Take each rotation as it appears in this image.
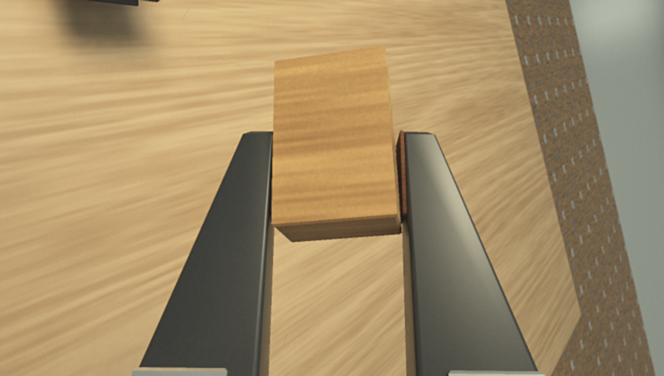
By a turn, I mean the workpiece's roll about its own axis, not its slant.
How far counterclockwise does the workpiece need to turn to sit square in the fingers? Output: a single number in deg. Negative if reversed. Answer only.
-11
